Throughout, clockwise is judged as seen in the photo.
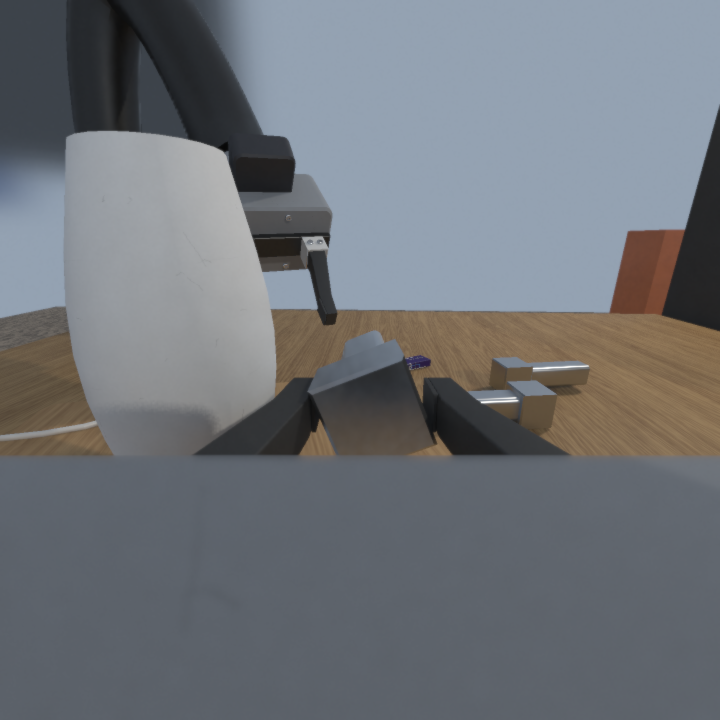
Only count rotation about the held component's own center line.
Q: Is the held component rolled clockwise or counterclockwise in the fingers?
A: Counterclockwise
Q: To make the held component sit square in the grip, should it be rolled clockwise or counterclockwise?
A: Clockwise
